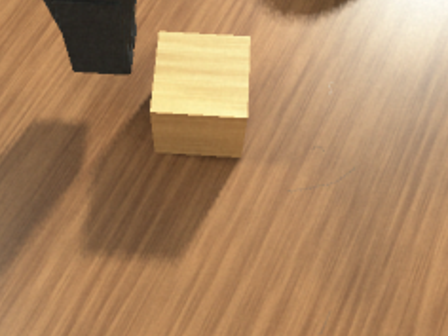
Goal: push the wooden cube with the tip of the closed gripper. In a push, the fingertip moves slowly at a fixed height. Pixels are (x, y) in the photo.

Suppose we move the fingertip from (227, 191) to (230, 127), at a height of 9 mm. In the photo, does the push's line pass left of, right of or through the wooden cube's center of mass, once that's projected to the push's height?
Right of it

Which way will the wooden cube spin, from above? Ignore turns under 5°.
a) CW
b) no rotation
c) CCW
c
